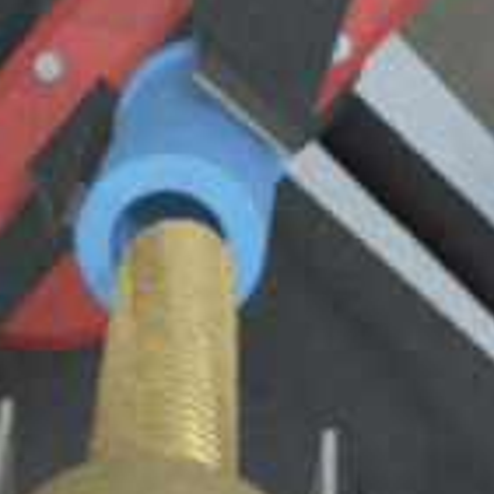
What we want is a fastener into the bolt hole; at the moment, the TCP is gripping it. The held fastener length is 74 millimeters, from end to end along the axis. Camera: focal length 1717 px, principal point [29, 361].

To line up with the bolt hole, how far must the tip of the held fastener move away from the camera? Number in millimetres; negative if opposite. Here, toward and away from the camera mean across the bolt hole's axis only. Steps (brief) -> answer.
Leading end at [177, 272], bolt hole at [168, 246]
Gap along the axis ≈ 10.9 mm
Pushed straight in, it lands at [187, 237]
Its miss has a component of 13.9 px nearer to the camera
Scale that way ≈ 8.83 px/mm
Offset = 13.9 / 8.83 = 1.6 mm
So: 1.6

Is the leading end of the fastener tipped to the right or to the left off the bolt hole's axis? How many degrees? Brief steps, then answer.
Leading end at [177, 272]
30 mm back along its center line: [166, 399]
If it were straight, that would be at [143, 395]
The difference has a component of 24.1 px to the right
At about 11.8 px/mm, that's 24.1 / 11.8 = 2.0 mm
Its rear end leans asin(2.0 / 30) = 4° that way, so its leading end points to the left
So: 4 degrees left

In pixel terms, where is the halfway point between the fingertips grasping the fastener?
[161, 477]

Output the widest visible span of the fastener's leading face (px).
114

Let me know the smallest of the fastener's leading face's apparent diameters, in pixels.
106

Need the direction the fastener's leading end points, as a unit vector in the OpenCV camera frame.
[0.11, -0.41, 0.91]

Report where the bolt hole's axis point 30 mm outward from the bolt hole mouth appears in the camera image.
[134, 356]

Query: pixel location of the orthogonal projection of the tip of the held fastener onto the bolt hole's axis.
[157, 282]

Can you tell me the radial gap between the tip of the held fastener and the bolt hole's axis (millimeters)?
2.3
